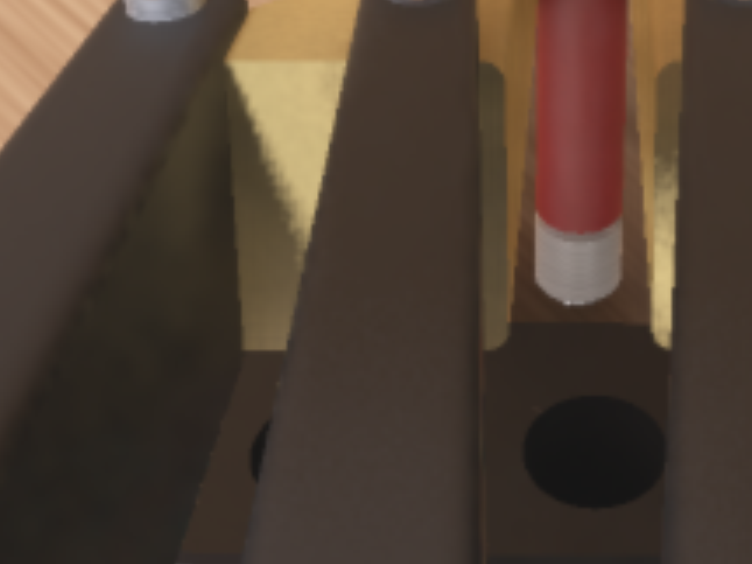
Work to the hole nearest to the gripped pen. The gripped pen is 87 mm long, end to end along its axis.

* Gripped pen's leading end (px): (578, 281)
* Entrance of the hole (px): (594, 449)
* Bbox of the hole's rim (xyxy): [522, 395, 667, 508]
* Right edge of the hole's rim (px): (667, 449)
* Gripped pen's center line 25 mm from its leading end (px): (581, 57)
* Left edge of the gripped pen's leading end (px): (545, 280)
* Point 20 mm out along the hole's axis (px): (596, 266)
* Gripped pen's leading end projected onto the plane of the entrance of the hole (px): (577, 381)
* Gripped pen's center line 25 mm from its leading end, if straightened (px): (578, 53)
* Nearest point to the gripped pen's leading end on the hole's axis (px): (595, 343)

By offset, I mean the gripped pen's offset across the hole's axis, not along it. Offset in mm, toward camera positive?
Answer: -8.8 mm

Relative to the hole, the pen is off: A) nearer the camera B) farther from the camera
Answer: B

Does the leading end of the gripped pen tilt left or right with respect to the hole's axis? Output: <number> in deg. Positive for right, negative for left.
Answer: -1

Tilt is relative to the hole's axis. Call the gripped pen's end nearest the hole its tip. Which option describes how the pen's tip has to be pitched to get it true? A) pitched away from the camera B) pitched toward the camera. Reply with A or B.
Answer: B
